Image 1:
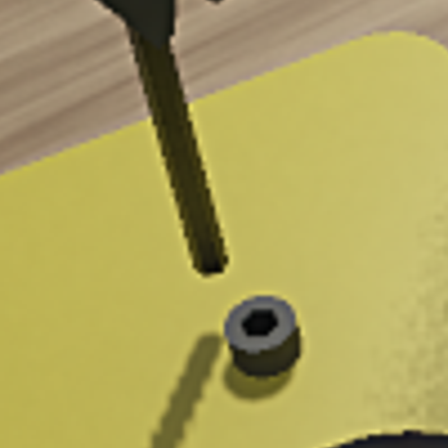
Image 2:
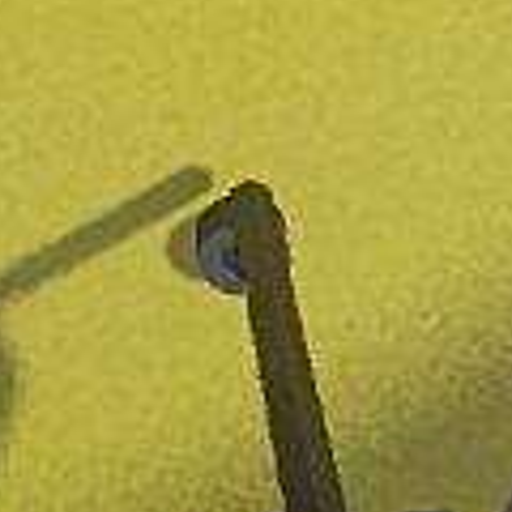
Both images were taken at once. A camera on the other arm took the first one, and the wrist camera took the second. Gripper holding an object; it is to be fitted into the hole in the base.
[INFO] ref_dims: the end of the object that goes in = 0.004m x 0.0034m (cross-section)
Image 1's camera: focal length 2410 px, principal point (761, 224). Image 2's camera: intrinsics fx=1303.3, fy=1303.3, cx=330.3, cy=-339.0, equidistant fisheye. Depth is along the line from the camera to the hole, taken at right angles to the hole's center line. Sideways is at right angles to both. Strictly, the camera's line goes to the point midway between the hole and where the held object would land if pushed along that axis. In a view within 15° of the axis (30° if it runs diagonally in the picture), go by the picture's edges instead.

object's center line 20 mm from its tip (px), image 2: (279, 345)
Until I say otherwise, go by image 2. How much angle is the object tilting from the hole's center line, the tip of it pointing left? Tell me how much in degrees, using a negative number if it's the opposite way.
2.3
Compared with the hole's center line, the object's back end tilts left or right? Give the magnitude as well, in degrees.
2.3° right
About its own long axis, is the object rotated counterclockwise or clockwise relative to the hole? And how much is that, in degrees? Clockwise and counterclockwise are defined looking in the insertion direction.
Can't tell exactly from this view: somewhere between 1.0° clockwise and 28.0° counterclockwise. I'd look again from closer, or from another side.
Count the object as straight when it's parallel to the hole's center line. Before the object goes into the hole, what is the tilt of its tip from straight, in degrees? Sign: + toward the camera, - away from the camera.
-1.6°
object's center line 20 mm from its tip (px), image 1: (176, 137)
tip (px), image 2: (249, 197)
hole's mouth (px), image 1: (259, 322)
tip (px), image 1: (211, 266)
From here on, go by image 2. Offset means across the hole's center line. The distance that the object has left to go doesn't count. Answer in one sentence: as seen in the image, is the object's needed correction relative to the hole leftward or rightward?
Its needed correction is leftward.
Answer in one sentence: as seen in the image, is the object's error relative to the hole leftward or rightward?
Its error is rightward.
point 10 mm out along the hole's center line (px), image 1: (242, 264)
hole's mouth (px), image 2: (244, 261)
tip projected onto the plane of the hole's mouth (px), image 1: (216, 281)
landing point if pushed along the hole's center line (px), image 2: (247, 180)
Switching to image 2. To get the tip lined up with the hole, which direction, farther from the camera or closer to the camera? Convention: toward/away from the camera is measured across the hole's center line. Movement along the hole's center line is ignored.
farther
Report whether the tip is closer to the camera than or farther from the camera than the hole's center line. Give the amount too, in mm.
8.5 mm closer
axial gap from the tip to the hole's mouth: 2.6 mm
